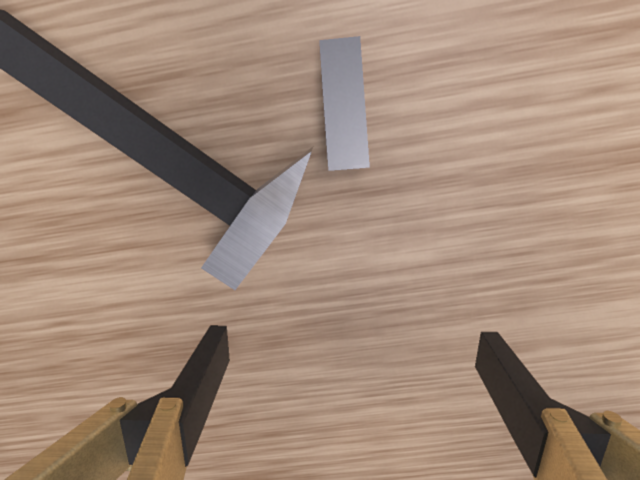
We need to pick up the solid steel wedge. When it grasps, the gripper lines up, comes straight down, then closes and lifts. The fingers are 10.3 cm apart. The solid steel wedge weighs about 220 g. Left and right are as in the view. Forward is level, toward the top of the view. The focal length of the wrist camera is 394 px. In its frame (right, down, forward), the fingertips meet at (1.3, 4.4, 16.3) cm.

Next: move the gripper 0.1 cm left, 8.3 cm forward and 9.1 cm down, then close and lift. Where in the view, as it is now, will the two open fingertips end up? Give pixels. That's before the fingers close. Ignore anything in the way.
(254, 122) and (439, 124)

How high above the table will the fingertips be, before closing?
3.0 cm

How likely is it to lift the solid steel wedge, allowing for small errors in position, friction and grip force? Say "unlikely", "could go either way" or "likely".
unlikely

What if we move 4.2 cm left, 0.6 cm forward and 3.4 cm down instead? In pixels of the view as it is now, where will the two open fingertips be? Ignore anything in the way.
(161, 291) and (369, 296)

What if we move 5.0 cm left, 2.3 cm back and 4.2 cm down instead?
(159, 332) and (349, 337)

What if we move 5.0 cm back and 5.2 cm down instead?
(257, 364) and (434, 369)

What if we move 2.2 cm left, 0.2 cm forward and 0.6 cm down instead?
(181, 329) and (421, 334)

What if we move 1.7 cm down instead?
(237, 322) and (464, 327)

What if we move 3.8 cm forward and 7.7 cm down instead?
(257, 207) and (440, 210)

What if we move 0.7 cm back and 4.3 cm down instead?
(249, 307) and (446, 311)

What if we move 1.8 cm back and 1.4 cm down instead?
(239, 358) and (461, 364)
